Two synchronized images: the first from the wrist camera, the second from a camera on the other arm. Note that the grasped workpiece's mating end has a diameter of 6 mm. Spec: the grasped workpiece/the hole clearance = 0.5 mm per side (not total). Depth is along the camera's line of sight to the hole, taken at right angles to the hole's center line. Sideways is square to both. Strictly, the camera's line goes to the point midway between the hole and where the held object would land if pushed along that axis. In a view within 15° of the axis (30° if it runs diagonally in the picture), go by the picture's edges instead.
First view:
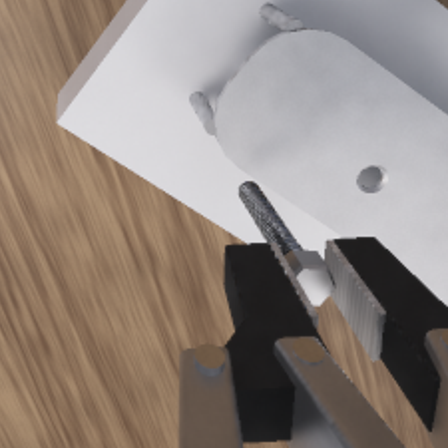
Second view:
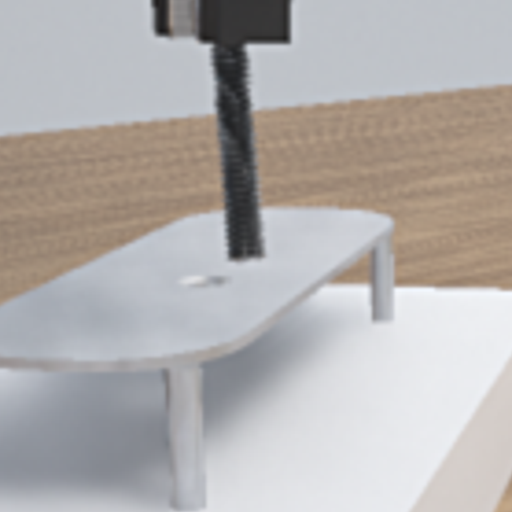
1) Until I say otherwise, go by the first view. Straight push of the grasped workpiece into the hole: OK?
Not yet. Move the grasped workpiece 2.80 cm to the right and 2.84 cm away from the viewer. Then push it straight in.
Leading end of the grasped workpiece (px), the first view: (248, 190)
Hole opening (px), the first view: (372, 179)
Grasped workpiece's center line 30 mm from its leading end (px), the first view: (294, 261)
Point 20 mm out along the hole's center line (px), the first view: (414, 220)
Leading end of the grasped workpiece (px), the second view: (246, 258)
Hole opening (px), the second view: (205, 280)
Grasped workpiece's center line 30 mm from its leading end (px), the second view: (229, 53)
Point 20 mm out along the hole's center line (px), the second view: (199, 165)
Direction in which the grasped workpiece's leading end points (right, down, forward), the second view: [0.05, 0.97, 0.23]
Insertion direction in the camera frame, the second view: [0.01, 0.98, 0.22]
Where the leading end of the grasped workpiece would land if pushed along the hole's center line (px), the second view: (250, 333)
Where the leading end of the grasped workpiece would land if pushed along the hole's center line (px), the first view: (235, 168)
